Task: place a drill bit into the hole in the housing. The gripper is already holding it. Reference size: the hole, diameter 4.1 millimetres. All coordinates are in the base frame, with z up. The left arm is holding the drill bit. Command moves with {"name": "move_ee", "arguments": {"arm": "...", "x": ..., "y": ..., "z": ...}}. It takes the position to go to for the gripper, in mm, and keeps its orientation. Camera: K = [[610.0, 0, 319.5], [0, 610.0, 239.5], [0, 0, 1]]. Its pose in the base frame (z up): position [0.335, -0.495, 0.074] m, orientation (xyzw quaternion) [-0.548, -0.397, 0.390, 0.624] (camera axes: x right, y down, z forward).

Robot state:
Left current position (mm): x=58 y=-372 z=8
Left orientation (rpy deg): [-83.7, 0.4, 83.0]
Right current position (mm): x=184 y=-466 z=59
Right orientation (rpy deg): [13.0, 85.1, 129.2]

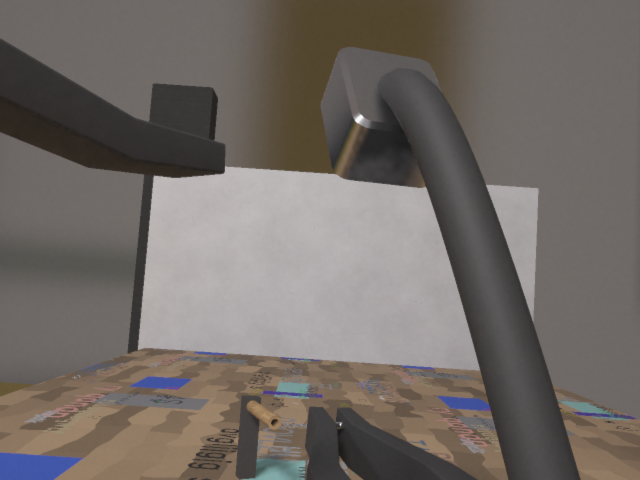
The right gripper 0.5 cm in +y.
{"name": "move_ee", "arguments": {"arm": "right", "x": 184, "y": -461, "z": 59}}
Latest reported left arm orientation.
[-83.7, 0.4, 83.0]
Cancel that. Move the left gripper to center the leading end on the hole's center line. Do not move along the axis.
{"name": "move_ee", "arguments": {"arm": "left", "x": 58, "y": -376, "z": 9}}
